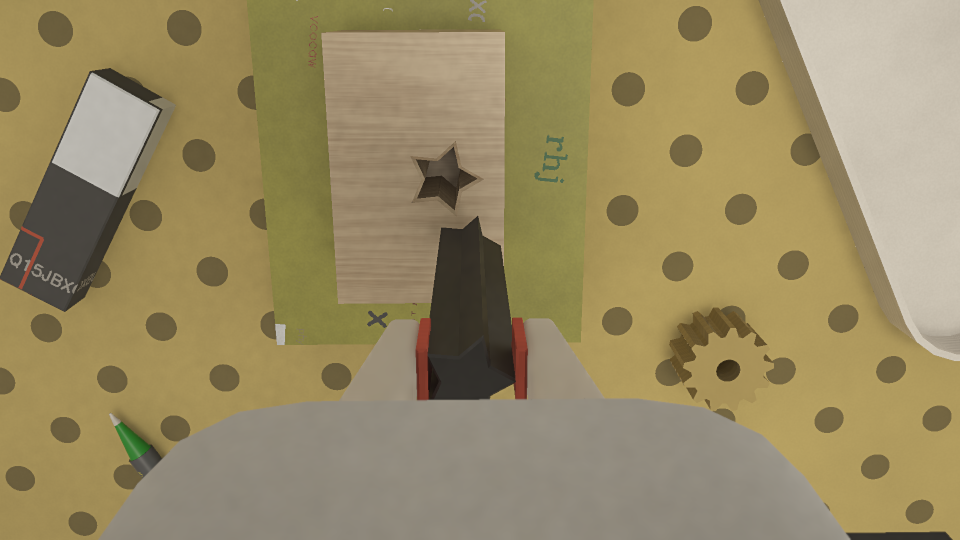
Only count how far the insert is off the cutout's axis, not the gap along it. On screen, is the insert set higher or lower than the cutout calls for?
lower
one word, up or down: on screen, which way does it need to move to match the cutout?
up
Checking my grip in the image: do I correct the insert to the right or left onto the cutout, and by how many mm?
Left, 6.7 mm
